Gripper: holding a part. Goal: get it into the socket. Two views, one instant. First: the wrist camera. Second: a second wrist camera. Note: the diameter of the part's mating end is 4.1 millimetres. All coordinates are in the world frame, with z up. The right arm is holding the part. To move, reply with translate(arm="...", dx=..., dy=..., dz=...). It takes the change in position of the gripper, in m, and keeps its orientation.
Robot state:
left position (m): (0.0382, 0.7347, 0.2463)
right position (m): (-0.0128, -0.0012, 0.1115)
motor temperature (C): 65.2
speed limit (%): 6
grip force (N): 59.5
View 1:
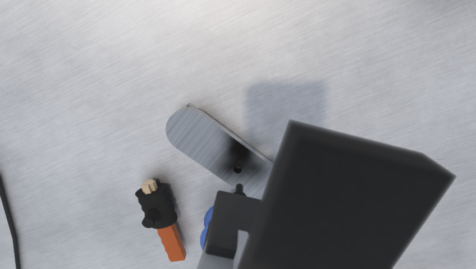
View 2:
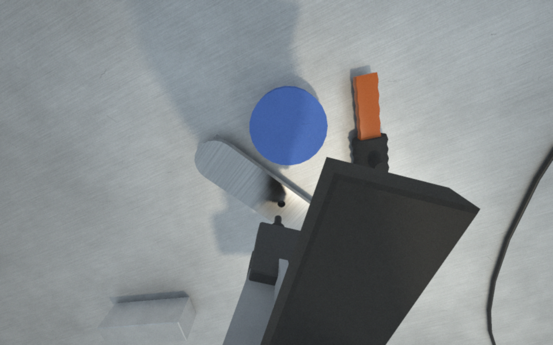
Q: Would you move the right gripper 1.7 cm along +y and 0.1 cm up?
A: translate(arm="right", dx=0.0000, dy=0.0170, dz=0.0010)

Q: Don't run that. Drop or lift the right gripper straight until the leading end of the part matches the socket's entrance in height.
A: translate(arm="right", dx=0.0000, dy=0.0000, dz=-0.0167)
